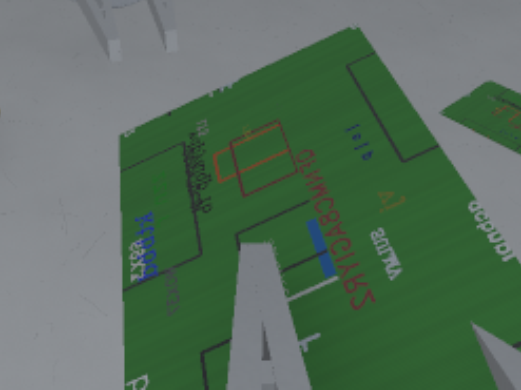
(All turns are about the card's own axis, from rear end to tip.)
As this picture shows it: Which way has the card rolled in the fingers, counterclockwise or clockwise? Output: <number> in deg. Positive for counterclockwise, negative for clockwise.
28
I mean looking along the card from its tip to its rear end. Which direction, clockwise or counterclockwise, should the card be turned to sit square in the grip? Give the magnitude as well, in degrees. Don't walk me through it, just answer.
28° counterclockwise
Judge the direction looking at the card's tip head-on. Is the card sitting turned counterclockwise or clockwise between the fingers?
Clockwise
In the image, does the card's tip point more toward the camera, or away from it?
Away
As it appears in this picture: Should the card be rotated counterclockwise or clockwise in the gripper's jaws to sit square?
Clockwise
